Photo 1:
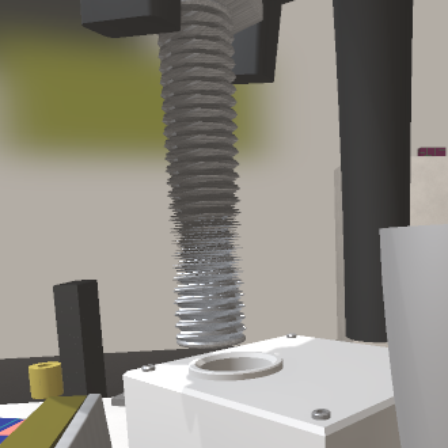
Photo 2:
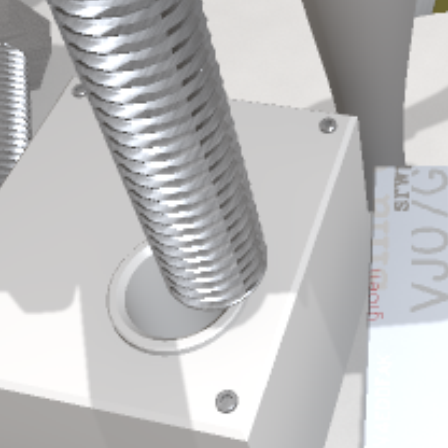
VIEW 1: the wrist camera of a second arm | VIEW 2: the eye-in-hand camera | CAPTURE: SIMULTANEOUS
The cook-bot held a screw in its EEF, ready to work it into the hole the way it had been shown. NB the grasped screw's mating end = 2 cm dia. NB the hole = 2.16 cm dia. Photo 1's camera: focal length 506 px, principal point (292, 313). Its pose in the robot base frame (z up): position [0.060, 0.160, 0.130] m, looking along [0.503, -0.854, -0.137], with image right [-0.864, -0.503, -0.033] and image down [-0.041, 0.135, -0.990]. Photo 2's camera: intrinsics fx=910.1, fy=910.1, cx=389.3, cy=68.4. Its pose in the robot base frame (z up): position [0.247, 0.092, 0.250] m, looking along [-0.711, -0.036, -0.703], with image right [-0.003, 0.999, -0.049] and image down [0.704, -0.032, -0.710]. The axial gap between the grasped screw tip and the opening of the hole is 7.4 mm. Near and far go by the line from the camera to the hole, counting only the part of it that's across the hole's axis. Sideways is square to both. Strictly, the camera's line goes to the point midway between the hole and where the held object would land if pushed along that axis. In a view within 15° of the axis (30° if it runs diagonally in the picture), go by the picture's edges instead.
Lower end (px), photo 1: (211, 342)
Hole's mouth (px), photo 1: (236, 361)
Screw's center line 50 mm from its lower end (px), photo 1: (202, 158)
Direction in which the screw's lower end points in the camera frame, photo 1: [0.03, 0.99, 0.13]
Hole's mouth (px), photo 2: (177, 284)
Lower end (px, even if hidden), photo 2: (217, 267)
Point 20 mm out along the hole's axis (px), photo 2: (154, 225)
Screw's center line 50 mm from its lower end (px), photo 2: (155, 84)
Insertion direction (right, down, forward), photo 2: [0.05, 0.71, 0.70]
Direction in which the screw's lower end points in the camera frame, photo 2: [0.06, 0.71, 0.70]
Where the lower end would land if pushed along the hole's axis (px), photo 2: (224, 288)
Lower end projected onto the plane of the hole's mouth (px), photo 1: (213, 367)
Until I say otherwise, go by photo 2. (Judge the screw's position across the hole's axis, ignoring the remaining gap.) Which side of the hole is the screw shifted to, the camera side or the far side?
The camera side, 4.9 mm.
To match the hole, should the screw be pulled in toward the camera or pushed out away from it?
Pushed out
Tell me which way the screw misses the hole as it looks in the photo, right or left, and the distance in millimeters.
Right, 8.0 millimeters
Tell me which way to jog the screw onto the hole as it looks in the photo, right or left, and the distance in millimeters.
Left, 8.0 millimeters
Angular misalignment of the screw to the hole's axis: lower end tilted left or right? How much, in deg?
Right, 0.3 degrees
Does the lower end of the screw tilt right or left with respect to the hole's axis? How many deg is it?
Right, 0.3 degrees
